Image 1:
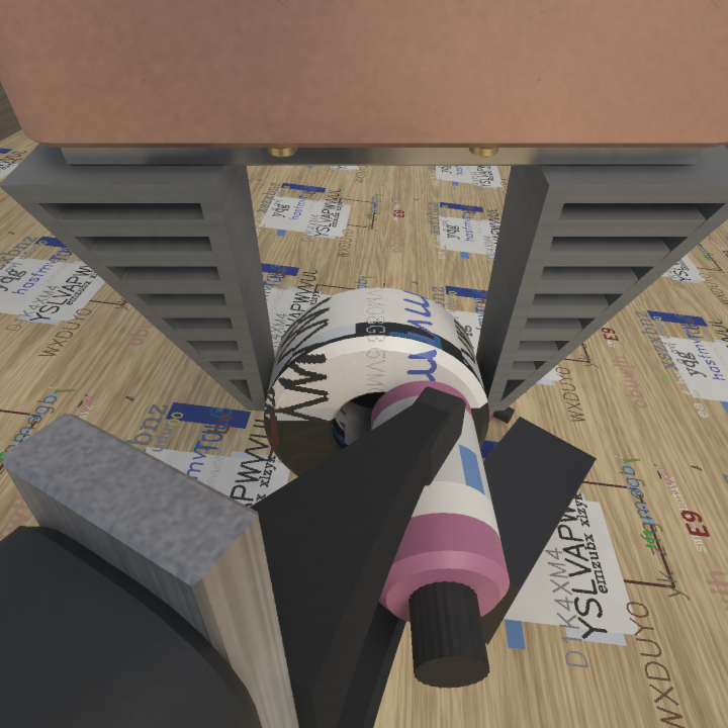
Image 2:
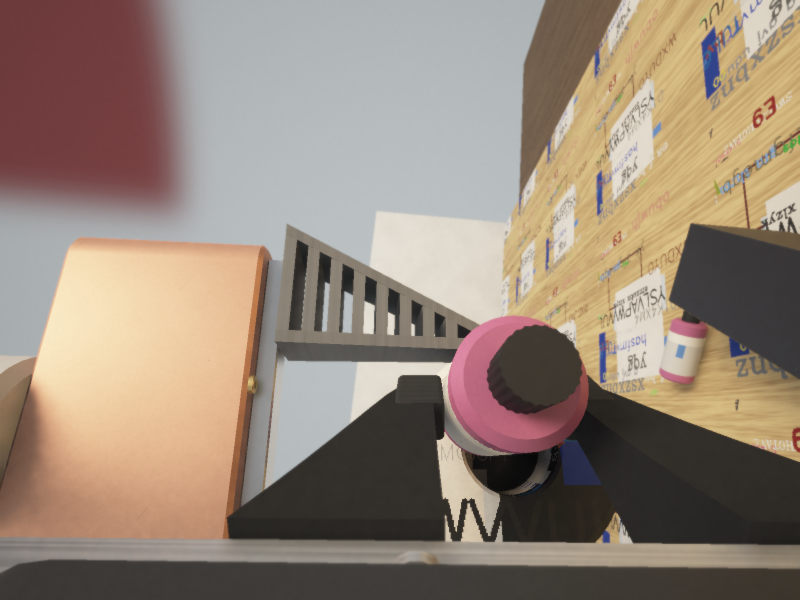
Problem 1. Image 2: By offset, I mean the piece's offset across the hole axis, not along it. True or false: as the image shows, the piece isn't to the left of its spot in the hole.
False
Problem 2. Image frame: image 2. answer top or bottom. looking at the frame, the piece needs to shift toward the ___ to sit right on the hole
bottom
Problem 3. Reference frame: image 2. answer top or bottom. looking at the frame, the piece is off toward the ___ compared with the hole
top
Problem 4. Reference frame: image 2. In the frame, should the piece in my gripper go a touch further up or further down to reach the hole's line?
down
